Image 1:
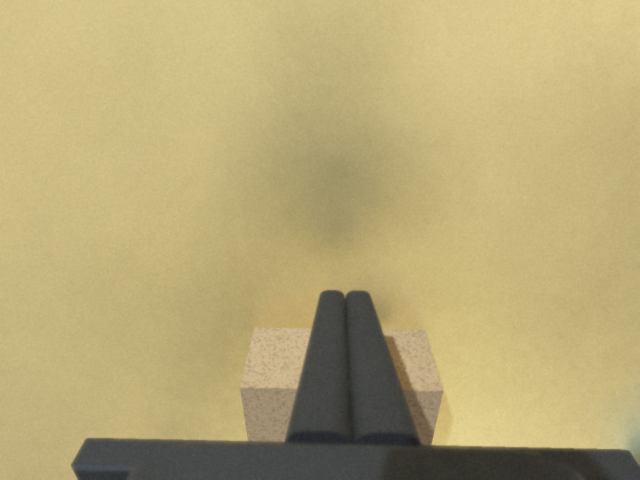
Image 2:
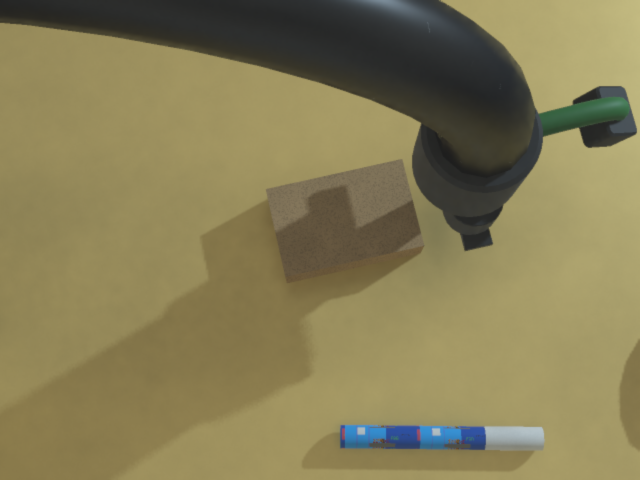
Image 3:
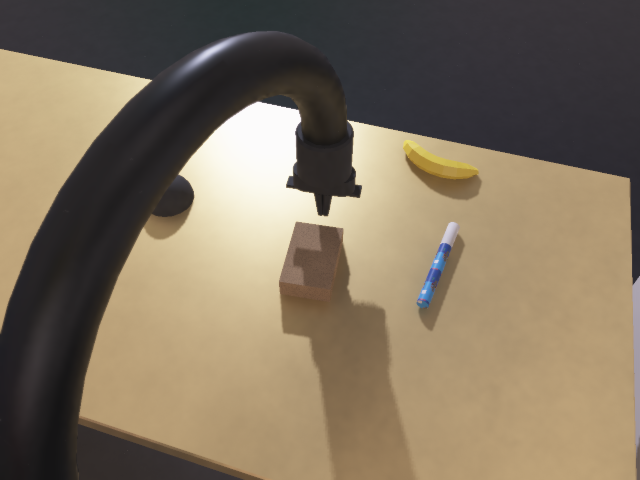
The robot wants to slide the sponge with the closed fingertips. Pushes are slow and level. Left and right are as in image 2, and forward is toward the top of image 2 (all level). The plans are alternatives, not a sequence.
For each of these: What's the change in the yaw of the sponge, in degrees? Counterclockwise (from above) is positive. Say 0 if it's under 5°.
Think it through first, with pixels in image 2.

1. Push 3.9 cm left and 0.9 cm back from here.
Center of mass: (344, 221)
Path: (450, 195) to (396, 207)
Looking along the push, its line passes 0.1 cm left of the center of mass.
That leaves almost no lever to turn it.
Answer: 0

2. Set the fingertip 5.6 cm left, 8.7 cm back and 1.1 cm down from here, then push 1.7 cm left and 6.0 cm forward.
Center of mass: (344, 221)
Path: (373, 319) to (348, 236)
The line of the push goes through the center of mass.
That leaves almost no lever to turn it.
Answer: 0

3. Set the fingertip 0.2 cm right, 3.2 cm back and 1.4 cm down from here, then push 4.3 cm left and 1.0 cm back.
Center of mass: (344, 221)
Path: (451, 243) to (392, 257)
Looking along the push, its line passes 3.2 cm left of the center of mass.
Pushing on the left turns it clockwise.
Answer: -14

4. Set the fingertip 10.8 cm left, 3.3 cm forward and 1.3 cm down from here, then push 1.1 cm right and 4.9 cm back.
Center of mass: (344, 221)
Path: (301, 157) to (316, 222)
Looking along the push, its line passes 2.0 cm right of the center of mass.
Pushing on the right turns it counterclockwise.
Answer: 22

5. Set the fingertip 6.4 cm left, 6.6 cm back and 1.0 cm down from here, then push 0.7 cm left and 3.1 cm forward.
Center of mass: (344, 221)
Path: (361, 288) to (351, 246)
Looking along the push, its line passes 0.1 cm right of the center of mass.
That leaves almost no lever to turn it.
Answer: 0

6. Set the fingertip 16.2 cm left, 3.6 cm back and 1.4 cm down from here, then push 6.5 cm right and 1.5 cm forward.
Center of mass: (344, 221)
Path: (225, 249) to (314, 229)
The line of the push goes through the center of mass.
That leaves almost no lever to turn it.
Answer: 0

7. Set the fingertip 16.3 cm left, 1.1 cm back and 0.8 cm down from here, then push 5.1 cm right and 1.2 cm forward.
Center of mass: (344, 221)
Path: (223, 213) to (294, 197)
Looking along the push, its line passes 2.5 cm left of the center of mass.
Pushing on the left turns it clockwise.
Answer: -10

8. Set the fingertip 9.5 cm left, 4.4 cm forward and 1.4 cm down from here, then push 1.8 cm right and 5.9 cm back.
Center of mass: (344, 221)
Path: (318, 143) to (342, 220)
The line of the push goes through the center of mass.
That leaves almost no lever to turn it.
Answer: 0
